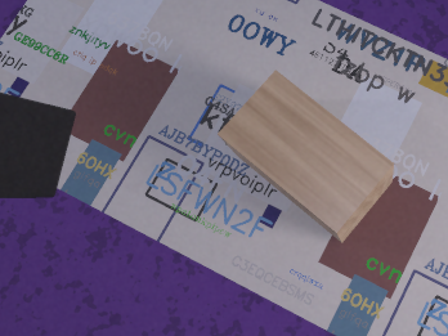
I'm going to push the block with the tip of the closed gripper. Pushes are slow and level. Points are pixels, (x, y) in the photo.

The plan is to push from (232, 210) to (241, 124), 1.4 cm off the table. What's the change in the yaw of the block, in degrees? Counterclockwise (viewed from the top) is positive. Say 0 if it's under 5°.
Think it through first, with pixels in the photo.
In the photo, it goes mostly up.
The center of mass is at (310, 159). Projected to the push's height, it's at (312, 164).
The push's line passes left of the center of mass.
Pushing up, left of the center of mass, turns it clockwise.
Answer: -25
